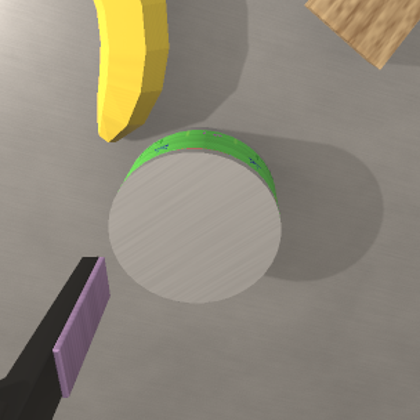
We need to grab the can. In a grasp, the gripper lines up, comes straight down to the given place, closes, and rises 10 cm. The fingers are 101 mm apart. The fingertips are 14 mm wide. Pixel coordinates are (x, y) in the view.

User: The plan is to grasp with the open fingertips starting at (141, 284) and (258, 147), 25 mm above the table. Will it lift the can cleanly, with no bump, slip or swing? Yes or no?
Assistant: Yes
